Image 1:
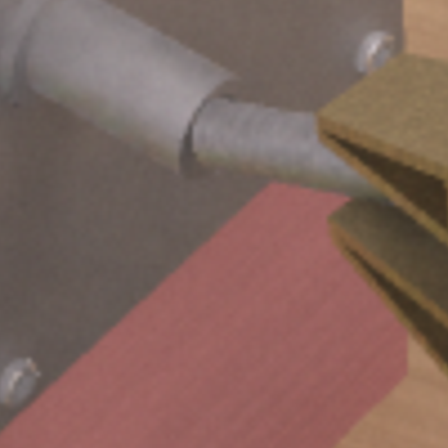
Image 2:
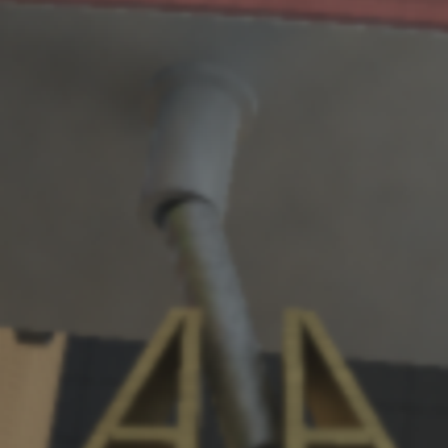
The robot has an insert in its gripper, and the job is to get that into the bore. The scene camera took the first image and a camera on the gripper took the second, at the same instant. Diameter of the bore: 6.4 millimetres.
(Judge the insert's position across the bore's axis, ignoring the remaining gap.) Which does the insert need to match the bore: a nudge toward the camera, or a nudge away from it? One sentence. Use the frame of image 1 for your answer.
It needs a nudge away from the camera.

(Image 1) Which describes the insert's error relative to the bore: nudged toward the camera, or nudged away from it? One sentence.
It's nudged toward the camera.

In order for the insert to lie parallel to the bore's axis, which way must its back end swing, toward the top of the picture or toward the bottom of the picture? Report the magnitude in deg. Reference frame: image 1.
Down, 14 deg

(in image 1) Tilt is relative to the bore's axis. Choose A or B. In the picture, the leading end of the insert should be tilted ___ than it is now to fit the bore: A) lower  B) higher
B

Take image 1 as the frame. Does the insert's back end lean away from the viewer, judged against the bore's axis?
No

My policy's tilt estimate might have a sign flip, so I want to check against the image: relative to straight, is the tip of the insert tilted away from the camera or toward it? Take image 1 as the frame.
The tip is tilted away from the camera.
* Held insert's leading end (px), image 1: [215, 134]
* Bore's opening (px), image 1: [215, 129]
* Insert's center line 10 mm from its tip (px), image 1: [303, 150]
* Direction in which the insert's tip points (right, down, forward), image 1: [-0.76, -0.21, 0.62]
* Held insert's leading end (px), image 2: [190, 219]
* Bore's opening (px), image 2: [179, 218]
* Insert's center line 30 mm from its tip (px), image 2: [257, 446]
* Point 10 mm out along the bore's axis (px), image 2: [167, 286]
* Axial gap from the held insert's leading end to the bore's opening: 1.2 mm
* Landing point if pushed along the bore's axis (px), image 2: [191, 211]
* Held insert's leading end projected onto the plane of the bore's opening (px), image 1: [204, 127]

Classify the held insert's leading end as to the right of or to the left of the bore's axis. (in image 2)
Right

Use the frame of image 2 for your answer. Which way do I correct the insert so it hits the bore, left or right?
left
